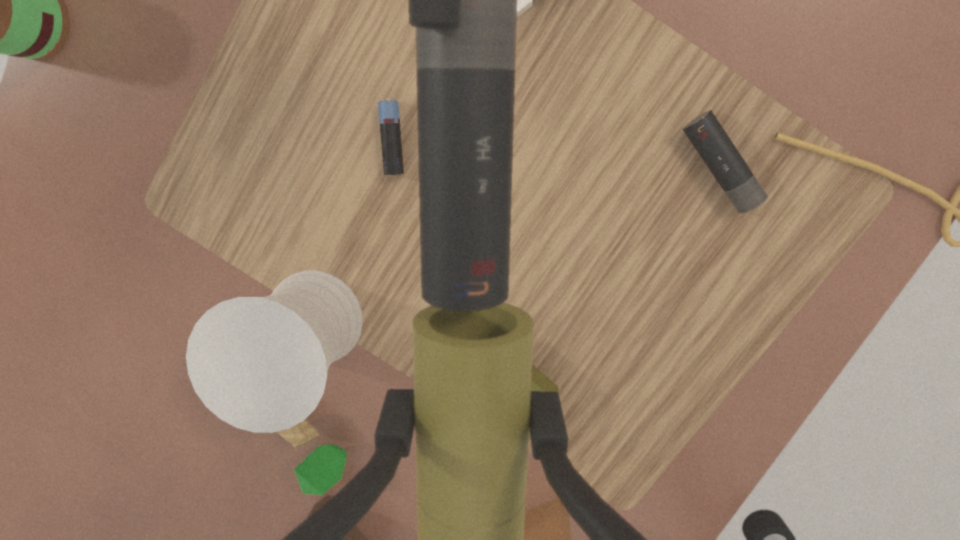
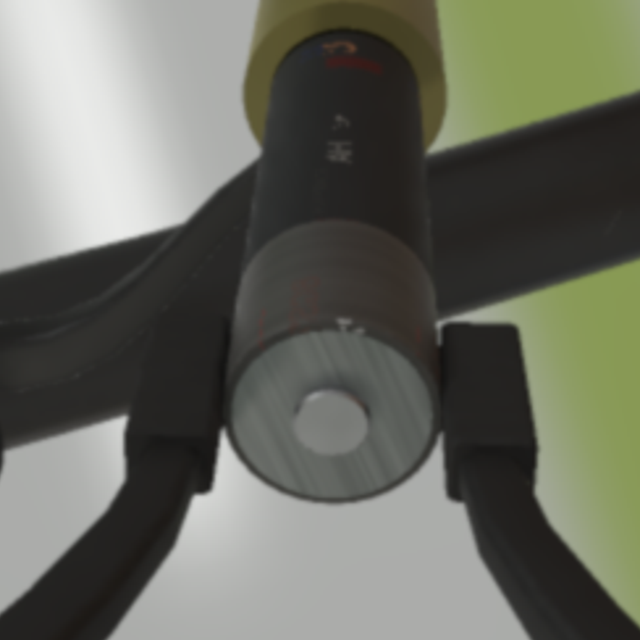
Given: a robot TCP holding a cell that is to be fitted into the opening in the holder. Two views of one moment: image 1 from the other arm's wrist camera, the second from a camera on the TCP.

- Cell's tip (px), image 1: [465, 295]
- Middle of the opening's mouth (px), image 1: [473, 320]
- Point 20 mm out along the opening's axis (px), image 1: [474, 241]
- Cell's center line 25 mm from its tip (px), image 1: [465, 192]
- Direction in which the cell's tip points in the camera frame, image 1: [-0.01, 0.95, 0.31]
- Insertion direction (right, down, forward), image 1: [-0.01, 0.95, 0.31]
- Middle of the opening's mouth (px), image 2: [345, 97]
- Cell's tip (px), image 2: [345, 101]
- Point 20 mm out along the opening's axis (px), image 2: [342, 162]
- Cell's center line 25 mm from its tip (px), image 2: [341, 188]
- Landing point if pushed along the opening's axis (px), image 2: [345, 83]
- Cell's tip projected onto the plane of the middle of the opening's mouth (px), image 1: [464, 319]
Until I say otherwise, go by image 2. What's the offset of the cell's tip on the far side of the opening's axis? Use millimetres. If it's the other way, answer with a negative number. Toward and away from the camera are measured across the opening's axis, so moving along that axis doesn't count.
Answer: -2
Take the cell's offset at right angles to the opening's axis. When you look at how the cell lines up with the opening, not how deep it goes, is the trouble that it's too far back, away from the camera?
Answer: No
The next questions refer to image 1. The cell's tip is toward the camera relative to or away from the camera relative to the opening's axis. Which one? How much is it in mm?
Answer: 1 mm away
